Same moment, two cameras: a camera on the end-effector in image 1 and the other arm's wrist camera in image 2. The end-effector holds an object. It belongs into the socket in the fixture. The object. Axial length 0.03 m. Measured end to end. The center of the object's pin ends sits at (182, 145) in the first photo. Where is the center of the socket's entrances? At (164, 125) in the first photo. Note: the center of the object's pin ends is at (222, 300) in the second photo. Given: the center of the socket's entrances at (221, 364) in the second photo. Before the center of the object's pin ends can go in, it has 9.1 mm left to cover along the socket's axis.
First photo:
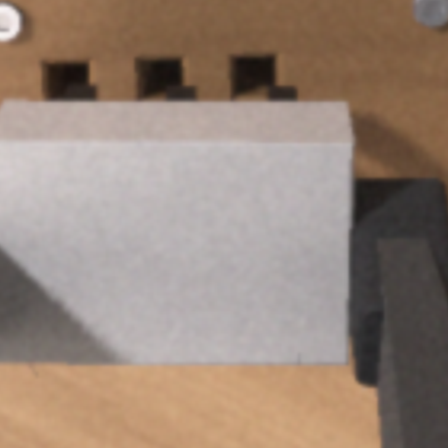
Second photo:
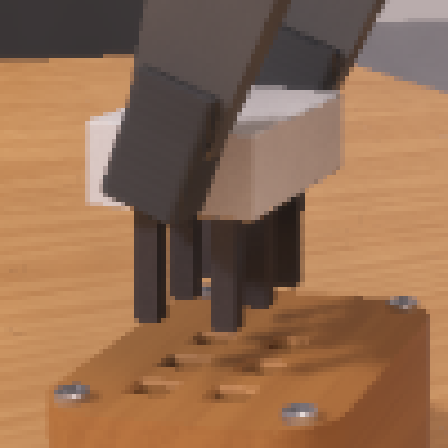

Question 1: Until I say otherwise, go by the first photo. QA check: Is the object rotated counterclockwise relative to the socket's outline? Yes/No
No

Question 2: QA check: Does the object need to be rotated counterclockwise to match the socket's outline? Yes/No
Yes

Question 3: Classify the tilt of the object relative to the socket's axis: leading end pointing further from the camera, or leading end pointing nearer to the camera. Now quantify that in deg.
2° nearer

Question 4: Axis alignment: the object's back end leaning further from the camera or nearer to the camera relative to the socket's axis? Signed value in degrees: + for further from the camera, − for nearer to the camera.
2

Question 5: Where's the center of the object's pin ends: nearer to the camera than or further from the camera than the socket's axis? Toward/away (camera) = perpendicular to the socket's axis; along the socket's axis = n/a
Nearer

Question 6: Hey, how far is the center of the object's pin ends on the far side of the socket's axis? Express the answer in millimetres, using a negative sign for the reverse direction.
-1
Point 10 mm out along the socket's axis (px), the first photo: (159, 153)
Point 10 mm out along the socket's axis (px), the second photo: (219, 300)
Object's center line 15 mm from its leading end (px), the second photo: (222, 204)
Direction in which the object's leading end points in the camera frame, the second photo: [-0.02, 0.98, 0.22]
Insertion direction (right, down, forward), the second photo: [0.01, 0.98, 0.21]
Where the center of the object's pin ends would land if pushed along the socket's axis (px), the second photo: (224, 358)
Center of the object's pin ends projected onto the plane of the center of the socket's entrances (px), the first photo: (185, 120)

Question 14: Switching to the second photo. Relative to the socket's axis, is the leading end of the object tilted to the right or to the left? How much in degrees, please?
2° left

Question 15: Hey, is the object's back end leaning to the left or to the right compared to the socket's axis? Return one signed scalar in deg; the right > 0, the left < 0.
2

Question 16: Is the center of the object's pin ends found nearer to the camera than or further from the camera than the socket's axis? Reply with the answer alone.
Further

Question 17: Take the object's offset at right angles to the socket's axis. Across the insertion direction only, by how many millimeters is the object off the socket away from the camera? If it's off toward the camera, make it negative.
+3 mm
